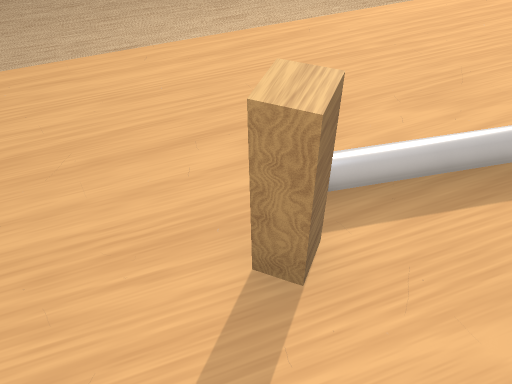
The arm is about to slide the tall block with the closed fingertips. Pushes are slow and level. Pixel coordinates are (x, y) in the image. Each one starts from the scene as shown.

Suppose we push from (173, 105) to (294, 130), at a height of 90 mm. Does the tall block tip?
Yes.

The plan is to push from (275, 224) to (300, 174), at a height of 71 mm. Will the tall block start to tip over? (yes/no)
yes
